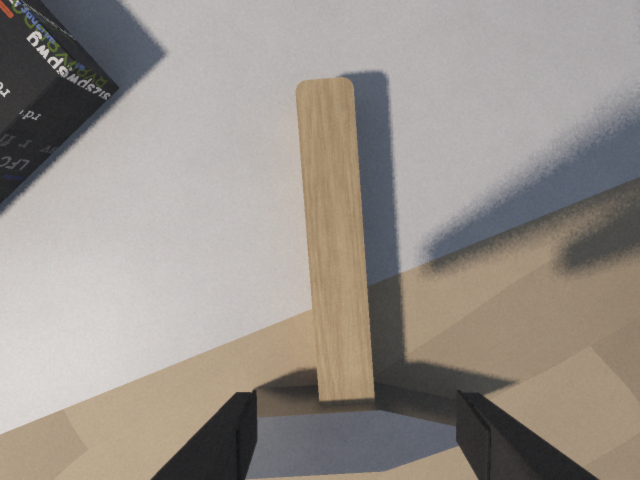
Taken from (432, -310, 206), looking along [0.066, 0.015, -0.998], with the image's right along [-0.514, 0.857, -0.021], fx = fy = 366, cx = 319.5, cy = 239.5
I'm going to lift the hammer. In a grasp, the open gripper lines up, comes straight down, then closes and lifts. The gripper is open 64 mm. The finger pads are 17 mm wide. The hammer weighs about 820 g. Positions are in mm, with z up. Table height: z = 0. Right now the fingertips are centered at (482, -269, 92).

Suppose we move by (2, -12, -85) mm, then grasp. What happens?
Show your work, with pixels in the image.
Open fingertips: (266, 324) and (381, 324)
Their height above the table: 7 mm
Way in: clear.
The fingers overlap it by 17 mm from their tips.
Width at the pads: 31 mm
Once gripped, the pads press on it about 10° from head-on.
Weight: about 820 g
Center of mass: (340, 410), 45 mm horizontally from the middle of where it's gripped
That's more twist than the pads can resist.
Answer: It swings in the fingers, since they grip too far from its center of mass.

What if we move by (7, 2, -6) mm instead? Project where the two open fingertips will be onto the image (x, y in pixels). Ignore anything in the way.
(255, 426) and (443, 427)
